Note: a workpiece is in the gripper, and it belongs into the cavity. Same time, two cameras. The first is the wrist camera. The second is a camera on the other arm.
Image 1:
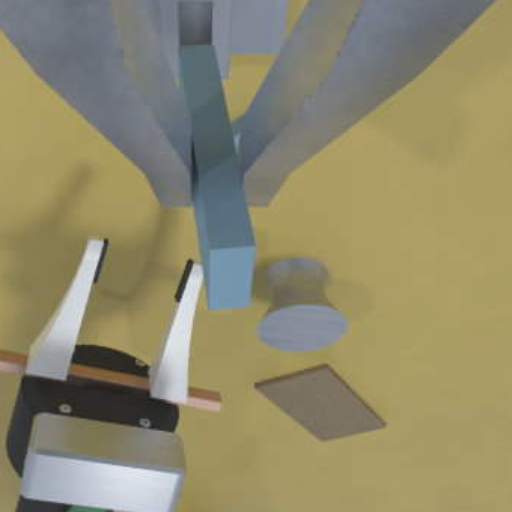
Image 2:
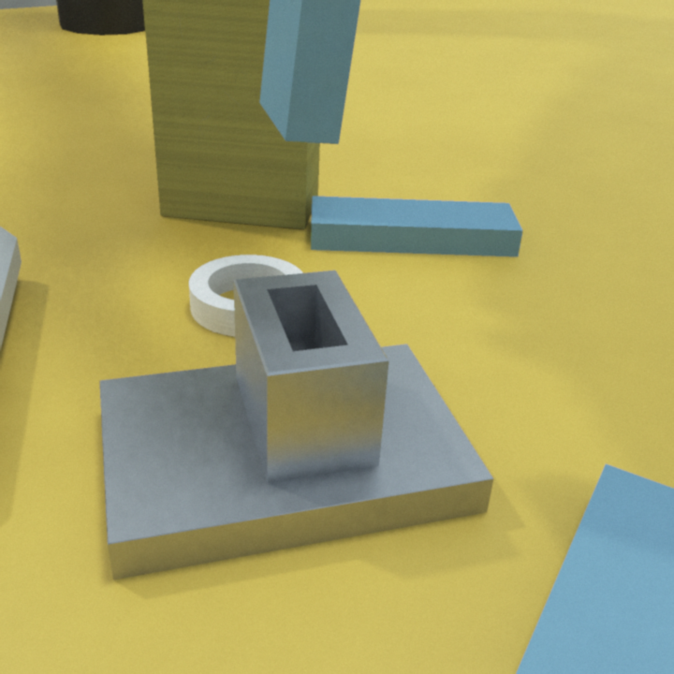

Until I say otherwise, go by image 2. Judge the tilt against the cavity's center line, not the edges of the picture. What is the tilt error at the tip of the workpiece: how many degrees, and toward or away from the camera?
2° toward the camera

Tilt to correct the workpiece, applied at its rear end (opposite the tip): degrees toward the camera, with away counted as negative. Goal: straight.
2°

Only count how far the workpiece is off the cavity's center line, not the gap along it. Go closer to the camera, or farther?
Closer.

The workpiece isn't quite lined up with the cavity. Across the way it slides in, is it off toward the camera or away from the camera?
away

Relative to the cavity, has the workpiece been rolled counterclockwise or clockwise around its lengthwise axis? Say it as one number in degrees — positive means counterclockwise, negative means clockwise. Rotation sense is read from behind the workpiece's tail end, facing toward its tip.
0

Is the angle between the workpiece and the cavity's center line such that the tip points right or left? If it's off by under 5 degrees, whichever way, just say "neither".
Left

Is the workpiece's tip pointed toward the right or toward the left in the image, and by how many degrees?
Toward the left, 6°
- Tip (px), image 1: (195, 79)
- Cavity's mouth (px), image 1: (195, 35)
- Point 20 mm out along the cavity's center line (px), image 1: (195, 77)
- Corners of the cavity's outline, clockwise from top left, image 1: (178, 1), (212, 1), (211, 65), (179, 65)
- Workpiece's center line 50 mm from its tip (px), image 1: (220, 222)
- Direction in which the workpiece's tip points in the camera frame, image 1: [-0.11, -0.80, 0.59]
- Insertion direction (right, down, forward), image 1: [0.00, -0.81, 0.59]
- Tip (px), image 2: (297, 123)
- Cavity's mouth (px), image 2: (305, 315)
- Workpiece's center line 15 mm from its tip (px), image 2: (308, 33)
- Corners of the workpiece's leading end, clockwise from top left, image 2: (259, 103), (307, 107), (338, 144), (285, 141)
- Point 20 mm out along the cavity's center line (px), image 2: (308, 217)
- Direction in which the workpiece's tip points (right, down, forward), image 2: [-0.15, 0.85, 0.50]
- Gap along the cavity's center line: 33.6 mm
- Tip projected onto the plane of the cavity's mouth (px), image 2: (294, 290)
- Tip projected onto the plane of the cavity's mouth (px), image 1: (195, 6)

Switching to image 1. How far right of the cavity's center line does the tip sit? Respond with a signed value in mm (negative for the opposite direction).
0.1

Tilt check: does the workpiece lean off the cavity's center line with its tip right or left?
Left

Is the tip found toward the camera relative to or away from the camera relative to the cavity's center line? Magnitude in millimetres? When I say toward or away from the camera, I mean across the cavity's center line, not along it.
Toward, 9.9 mm

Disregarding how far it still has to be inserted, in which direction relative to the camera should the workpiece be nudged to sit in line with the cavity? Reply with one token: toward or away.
away
